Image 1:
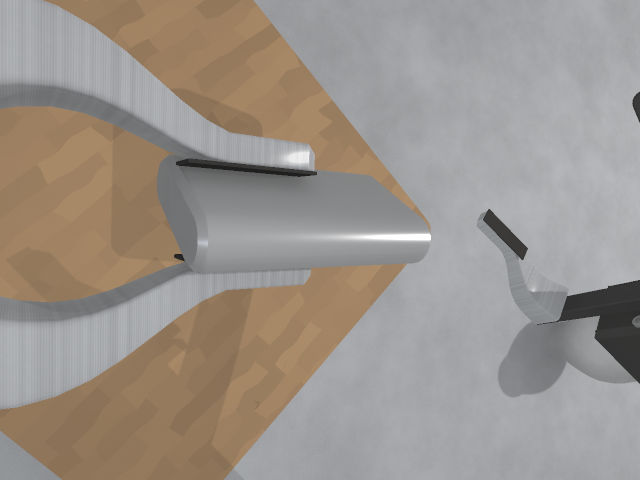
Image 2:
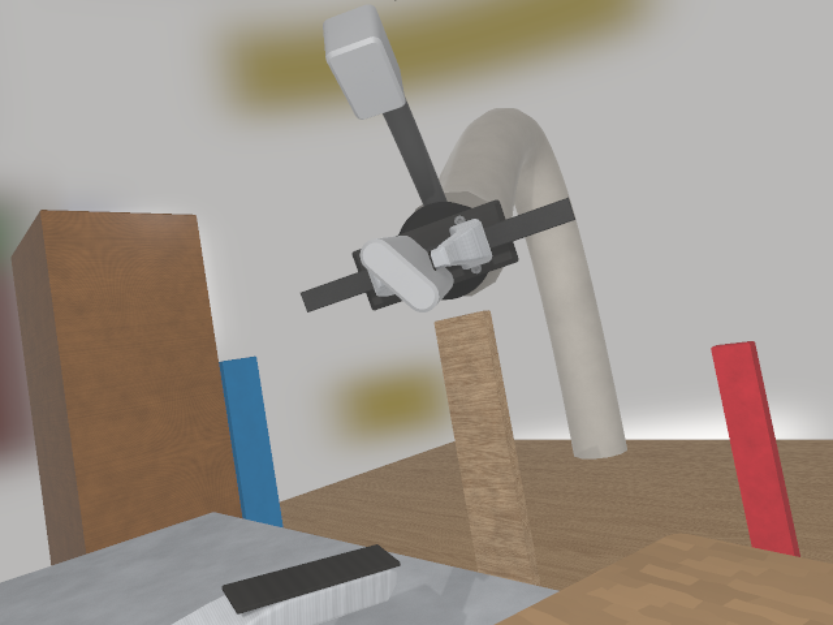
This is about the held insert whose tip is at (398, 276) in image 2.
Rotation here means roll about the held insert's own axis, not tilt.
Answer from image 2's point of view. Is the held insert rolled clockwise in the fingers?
No
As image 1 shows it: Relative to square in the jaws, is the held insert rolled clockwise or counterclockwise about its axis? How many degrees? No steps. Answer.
Clockwise, 30°
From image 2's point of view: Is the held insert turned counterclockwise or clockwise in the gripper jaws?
Counterclockwise
